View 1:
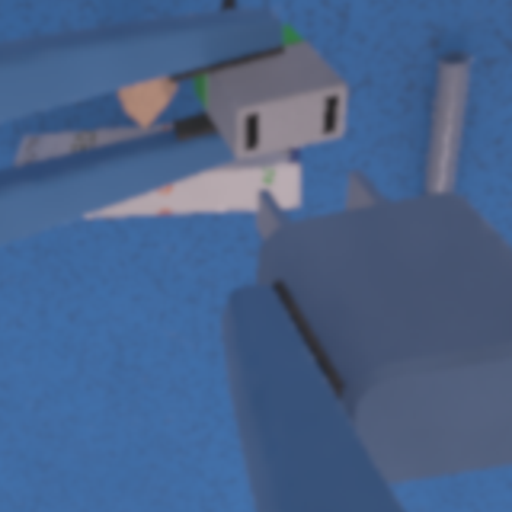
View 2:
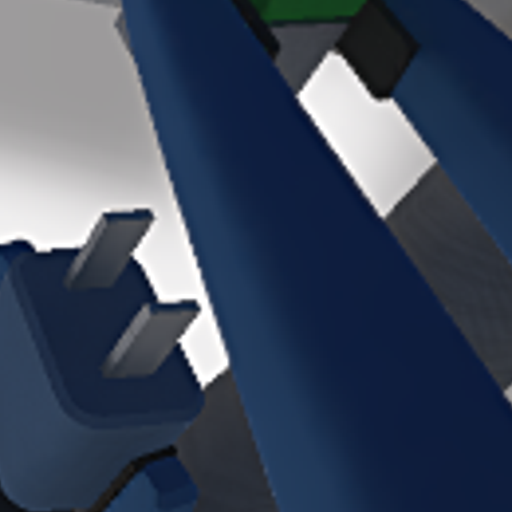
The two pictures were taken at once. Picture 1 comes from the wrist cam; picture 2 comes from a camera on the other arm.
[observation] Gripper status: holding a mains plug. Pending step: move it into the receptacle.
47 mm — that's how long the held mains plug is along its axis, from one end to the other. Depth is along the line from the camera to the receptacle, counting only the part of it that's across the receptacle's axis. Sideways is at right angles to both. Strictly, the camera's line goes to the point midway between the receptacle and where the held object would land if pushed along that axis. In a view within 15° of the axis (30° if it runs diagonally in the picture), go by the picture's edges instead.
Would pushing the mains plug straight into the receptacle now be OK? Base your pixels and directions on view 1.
Not yet. Shift the mains plug 4.4 mm right and 5.7 mm away from the camera. Then slide it straight in.

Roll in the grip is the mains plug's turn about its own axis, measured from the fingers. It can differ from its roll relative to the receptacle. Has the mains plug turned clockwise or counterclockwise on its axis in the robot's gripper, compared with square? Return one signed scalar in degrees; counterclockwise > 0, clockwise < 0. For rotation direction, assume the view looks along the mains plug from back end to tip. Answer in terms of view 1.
12.7

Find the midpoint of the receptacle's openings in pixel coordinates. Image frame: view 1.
(291, 123)

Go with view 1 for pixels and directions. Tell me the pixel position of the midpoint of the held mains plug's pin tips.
(306, 197)

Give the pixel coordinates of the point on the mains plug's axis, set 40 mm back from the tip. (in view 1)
(434, 377)

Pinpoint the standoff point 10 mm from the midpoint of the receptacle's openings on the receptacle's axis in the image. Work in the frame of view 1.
(313, 151)

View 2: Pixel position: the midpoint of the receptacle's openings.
(186, 80)

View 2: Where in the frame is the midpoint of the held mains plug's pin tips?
(151, 257)

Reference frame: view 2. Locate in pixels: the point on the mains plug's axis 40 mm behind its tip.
(54, 402)

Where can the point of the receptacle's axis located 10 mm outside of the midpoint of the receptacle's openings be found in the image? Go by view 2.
(153, 136)

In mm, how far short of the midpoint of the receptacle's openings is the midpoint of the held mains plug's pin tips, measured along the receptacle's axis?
25.8 mm

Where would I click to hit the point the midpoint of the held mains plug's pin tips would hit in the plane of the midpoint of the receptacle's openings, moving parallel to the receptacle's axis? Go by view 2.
(239, 127)

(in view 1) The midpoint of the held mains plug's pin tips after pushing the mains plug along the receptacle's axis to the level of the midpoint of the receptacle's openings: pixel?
(250, 118)

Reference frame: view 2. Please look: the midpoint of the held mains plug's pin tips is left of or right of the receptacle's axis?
Right

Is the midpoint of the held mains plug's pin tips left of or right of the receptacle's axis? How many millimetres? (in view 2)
Right, 6.7 mm
